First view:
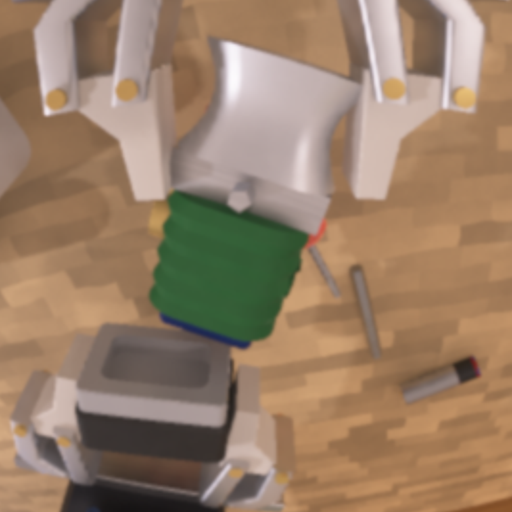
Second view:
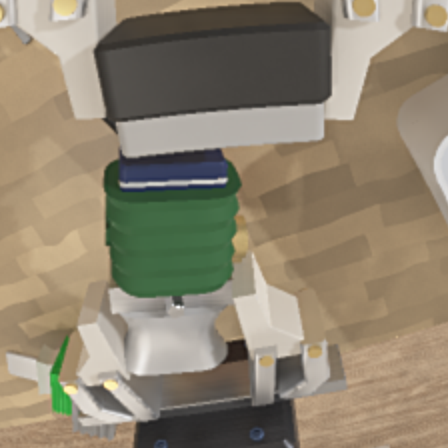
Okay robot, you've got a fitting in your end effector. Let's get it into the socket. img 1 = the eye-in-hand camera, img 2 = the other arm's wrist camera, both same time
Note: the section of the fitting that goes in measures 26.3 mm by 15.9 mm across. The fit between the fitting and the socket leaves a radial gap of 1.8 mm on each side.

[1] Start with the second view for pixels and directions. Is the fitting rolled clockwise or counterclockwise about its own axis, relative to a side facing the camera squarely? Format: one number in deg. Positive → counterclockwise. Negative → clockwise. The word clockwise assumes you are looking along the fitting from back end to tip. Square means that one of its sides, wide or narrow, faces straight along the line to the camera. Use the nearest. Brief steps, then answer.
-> Across its tip, its midline runs from (121, 152) to (220, 148)
Square to the camera, that would run from (121, 150) to (221, 150)
So it's rolled about 5° clockwise
Final answer: -5
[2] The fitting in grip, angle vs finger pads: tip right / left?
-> right
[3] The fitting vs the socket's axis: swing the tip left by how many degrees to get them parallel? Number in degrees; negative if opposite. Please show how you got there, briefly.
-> Tip at (171, 150)
50 mm back along its center line: (171, 299)
If it were straight, that would be at (196, 299)
The difference has a component of 24.5 px left
At about 3.23 px/mm, that's 24.5 / 3.23 = 7.6 mm
Its back end leans asin(7.6 / 50) = 9° that way, so its tip points right
Final answer: 9
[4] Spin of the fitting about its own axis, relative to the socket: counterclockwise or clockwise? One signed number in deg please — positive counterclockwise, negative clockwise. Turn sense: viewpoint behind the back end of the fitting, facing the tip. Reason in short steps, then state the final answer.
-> Across its tip, its midline runs from (121, 152) to (220, 148)
Matched to the socket, that would run from (122, 149) to (221, 152)
So it's rolled about 10° clockwise
Final answer: -10
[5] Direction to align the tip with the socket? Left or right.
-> right
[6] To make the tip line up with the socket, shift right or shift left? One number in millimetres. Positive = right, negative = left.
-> 12.7
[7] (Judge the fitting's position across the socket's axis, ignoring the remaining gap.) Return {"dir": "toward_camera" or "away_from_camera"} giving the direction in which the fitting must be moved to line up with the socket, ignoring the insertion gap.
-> {"dir": "toward_camera"}
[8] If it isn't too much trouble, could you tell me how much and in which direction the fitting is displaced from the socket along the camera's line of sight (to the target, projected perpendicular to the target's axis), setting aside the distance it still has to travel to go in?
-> 9.0 mm away from the camera
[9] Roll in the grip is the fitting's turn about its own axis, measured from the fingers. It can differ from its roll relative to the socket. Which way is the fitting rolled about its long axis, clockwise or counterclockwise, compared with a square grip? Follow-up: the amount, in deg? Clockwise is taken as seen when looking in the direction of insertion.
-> 10° clockwise
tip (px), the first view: (209, 321)
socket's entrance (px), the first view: (157, 360)
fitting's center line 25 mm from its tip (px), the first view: (231, 244)
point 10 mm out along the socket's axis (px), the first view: (157, 332)
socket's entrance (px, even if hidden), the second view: (221, 120)
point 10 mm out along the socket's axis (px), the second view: (225, 160)
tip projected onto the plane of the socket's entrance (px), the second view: (165, 115)
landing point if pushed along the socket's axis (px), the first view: (207, 347)
